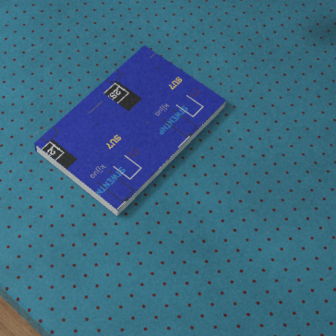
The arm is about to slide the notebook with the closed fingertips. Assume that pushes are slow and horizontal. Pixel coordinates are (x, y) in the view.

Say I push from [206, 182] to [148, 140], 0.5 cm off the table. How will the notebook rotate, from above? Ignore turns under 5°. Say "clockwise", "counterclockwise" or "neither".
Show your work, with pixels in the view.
In the view, it goes mostly left.
The center of mass is at [131, 125].
The push's line passes through the center of mass.
Pushing left, through the center of mass, slides it with almost no turn.
Answer: neither
